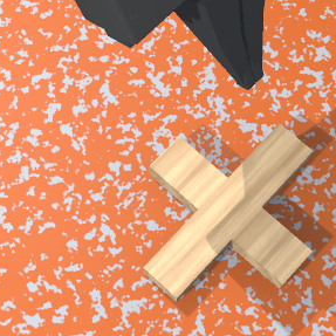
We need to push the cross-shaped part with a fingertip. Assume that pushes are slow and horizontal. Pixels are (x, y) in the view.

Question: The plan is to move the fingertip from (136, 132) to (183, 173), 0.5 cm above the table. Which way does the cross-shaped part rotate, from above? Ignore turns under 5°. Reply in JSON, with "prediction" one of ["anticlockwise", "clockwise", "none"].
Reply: {"prediction": "none"}
